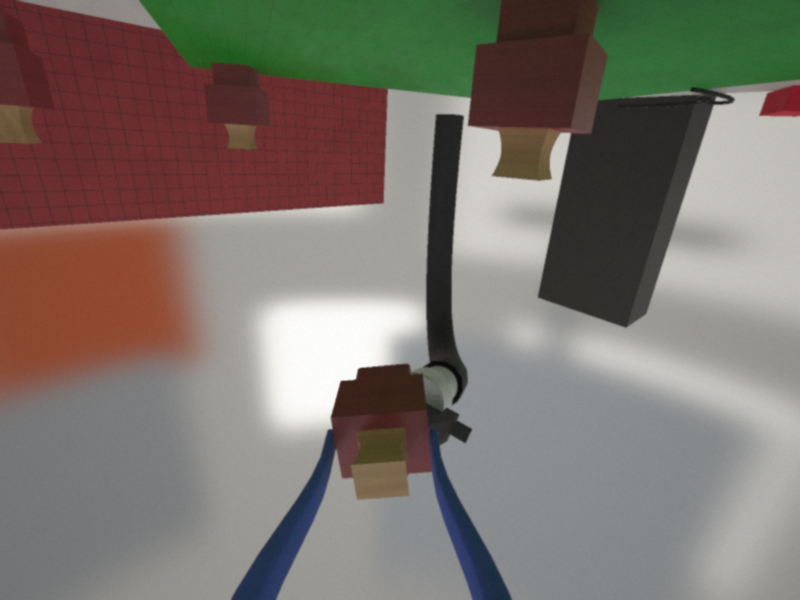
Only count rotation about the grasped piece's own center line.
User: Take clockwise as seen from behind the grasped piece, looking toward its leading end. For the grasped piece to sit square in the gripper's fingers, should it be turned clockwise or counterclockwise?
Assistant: Clockwise
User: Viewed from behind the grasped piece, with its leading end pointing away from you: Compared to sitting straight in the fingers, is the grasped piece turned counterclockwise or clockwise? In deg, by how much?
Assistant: Counterclockwise, 5°
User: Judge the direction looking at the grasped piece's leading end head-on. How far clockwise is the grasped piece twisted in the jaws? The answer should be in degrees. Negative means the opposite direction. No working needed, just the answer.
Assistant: 5
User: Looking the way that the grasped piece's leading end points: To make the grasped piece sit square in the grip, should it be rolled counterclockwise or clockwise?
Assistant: Clockwise
